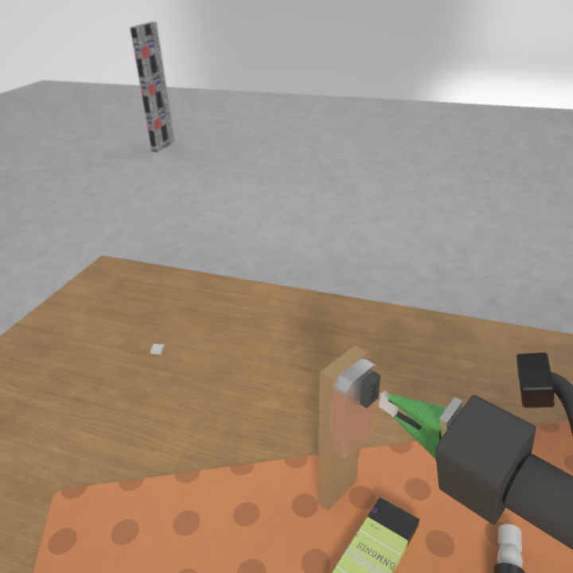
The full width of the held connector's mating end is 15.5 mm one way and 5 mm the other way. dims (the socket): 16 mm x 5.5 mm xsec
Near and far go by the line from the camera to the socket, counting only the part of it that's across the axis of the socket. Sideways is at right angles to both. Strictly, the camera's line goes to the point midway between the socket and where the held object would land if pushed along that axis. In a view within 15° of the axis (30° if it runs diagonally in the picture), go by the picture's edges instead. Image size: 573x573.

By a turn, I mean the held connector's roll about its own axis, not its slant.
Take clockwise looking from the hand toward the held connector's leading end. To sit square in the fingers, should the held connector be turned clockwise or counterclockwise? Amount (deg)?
20 deg counterclockwise

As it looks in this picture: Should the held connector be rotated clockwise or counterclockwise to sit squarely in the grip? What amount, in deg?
20 deg counterclockwise

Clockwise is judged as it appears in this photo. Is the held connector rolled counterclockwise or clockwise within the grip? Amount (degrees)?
20 deg clockwise

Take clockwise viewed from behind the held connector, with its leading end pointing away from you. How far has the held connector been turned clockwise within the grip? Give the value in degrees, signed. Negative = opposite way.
20
